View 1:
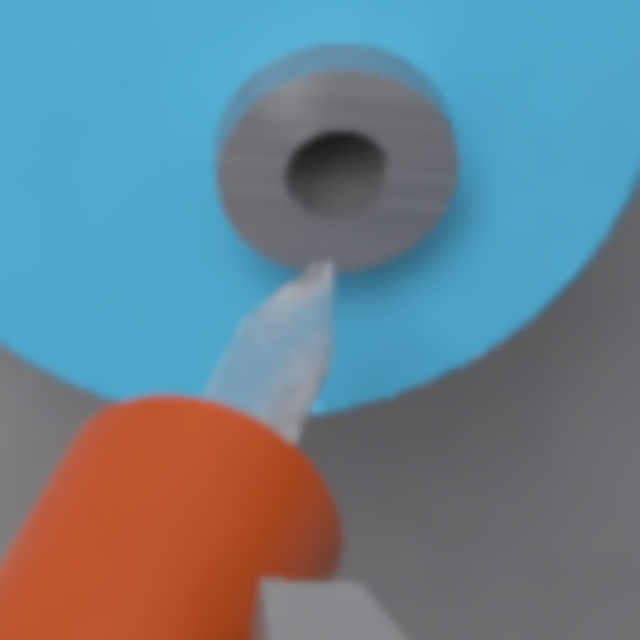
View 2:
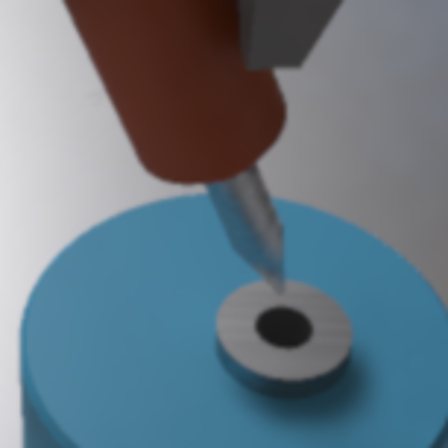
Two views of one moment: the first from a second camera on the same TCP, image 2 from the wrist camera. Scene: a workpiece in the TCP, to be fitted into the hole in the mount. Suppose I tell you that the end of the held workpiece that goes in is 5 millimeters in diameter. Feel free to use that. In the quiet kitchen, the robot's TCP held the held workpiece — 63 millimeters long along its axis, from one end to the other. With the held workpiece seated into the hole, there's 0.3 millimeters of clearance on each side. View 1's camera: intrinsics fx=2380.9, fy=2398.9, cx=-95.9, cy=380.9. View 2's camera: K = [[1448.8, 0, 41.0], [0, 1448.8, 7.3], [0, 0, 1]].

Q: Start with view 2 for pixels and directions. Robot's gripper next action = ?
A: Swing the workpiece's back end 20° right and 5° away from the camera, pivoting on its tip. Shift the workpiece 0.0006 m right and 0.0017 m away from the camera. Then slide it straight in.
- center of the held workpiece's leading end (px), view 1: (326, 266)
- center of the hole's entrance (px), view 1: (337, 174)
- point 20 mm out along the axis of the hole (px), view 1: (375, 406)
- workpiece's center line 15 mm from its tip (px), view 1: (240, 436)
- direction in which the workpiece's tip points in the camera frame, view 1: [0.40, -0.57, 0.72]
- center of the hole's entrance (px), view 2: (284, 327)
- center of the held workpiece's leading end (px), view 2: (281, 290)
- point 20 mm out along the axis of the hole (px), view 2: (300, 167)
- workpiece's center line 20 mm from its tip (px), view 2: (214, 137)
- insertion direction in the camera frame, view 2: [0.02, 0.83, 0.56]
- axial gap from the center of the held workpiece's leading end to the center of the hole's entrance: 0.0064 m
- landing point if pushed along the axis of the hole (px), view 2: (276, 339)
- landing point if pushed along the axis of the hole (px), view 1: (316, 197)
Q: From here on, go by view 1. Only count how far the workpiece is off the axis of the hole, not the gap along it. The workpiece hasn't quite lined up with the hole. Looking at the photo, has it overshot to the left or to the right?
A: It has overshot to the left.
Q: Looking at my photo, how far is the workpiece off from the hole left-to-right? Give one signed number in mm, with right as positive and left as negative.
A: -1.3 mm
